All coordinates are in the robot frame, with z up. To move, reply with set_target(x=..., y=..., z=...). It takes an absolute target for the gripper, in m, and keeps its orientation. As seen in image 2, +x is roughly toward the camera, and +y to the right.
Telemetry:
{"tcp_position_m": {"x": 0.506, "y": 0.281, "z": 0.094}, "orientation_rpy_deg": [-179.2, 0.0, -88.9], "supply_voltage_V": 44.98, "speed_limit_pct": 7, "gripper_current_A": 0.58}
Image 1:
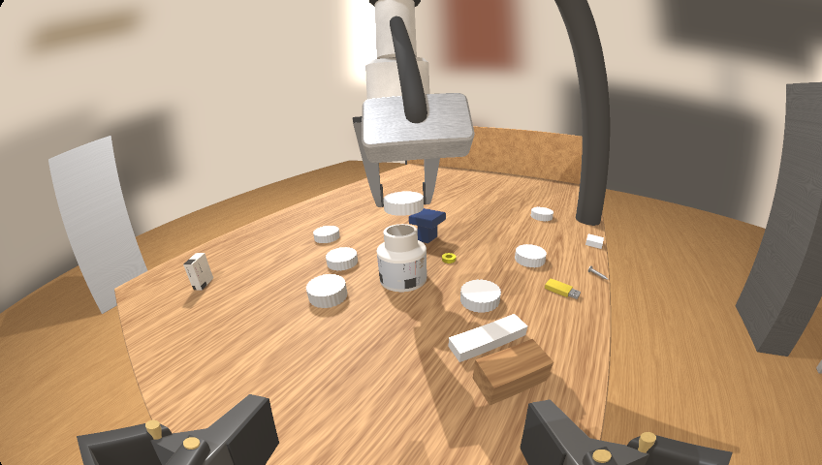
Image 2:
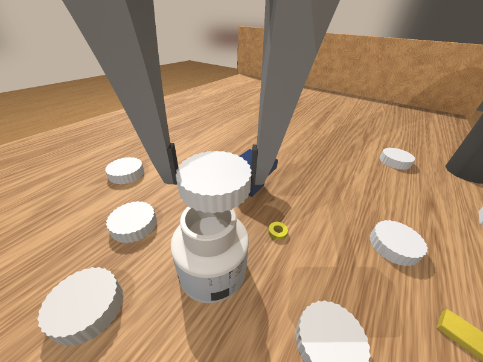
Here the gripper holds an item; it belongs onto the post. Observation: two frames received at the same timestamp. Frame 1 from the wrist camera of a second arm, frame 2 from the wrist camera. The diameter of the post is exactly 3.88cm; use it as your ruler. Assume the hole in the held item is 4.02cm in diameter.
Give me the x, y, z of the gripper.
{"x": 0.506, "y": 0.281, "z": 0.094}
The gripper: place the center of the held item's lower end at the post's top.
set_target(x=0.508, y=0.276, z=0.069)
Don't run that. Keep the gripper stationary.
set_target(x=0.506, y=0.281, z=0.094)
